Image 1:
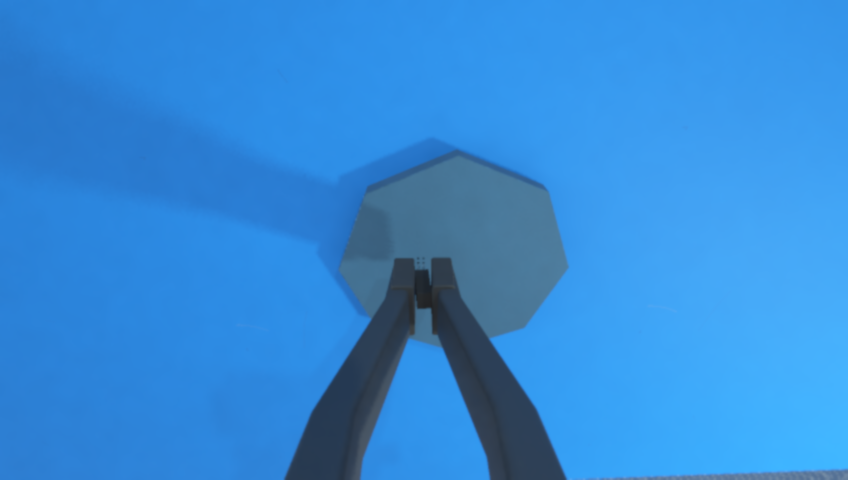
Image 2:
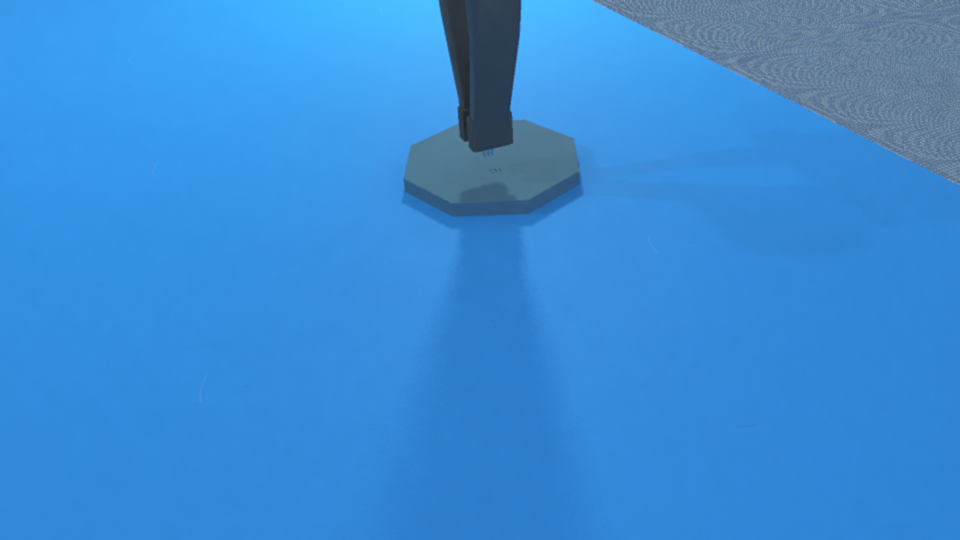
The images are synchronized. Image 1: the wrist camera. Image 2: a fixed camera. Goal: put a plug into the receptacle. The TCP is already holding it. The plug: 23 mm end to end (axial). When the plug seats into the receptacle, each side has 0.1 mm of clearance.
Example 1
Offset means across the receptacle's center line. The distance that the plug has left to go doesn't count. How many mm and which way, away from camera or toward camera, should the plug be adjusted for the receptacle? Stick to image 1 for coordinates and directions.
3.9 mm away from the camera.
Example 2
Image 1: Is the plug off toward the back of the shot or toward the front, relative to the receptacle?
Toward the front
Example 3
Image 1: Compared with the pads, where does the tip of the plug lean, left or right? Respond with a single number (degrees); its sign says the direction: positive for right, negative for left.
-4
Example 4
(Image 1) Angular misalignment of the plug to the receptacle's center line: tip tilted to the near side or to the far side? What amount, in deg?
0°
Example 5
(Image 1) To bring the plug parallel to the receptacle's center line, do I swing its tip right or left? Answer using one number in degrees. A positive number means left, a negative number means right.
-4
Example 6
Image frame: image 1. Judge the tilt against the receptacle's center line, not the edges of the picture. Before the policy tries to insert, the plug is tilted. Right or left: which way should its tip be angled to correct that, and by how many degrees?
Right, 4 degrees
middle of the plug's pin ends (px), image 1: (420, 269)
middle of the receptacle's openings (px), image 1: (420, 263)
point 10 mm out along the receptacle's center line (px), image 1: (420, 275)
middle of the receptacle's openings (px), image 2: (495, 170)
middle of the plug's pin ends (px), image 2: (488, 155)
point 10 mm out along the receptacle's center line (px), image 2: (494, 155)
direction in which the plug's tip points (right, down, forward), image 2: [0.08, 0.84, 0.53]
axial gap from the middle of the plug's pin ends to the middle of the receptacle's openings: 10.8 mm
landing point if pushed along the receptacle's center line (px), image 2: (489, 171)
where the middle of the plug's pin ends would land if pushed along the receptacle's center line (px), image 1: (420, 256)
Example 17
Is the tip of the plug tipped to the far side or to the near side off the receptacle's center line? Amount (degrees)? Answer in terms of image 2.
Unclear from this view: somewhere between 11° to the near side and 16° to the far side. I'd look again from closer, or from another side.
